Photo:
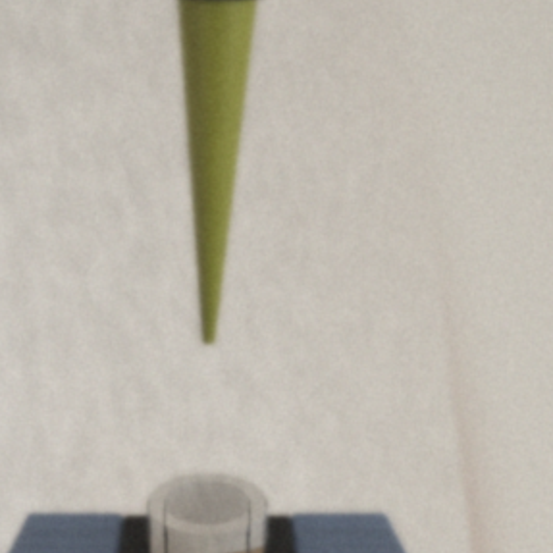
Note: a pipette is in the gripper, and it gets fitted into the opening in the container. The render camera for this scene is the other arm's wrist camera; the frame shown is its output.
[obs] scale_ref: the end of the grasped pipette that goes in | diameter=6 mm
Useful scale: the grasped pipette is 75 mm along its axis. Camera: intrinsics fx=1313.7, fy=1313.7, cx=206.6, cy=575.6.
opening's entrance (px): (207, 502)
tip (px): (208, 341)
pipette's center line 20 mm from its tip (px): (214, 101)
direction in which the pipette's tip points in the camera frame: [-0.02, 0.80, 0.60]
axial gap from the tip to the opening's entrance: 13 mm
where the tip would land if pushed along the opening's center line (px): (208, 478)
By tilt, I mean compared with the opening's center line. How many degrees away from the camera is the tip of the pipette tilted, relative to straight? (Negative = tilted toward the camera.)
3°
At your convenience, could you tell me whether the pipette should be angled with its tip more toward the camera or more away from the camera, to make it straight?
Toward
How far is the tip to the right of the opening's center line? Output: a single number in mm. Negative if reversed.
0
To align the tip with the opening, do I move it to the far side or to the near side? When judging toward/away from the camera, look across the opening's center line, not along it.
near side
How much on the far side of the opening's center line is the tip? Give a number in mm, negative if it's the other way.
4
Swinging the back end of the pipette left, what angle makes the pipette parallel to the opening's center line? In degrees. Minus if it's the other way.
1
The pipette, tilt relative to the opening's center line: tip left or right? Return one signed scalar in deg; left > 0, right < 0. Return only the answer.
1
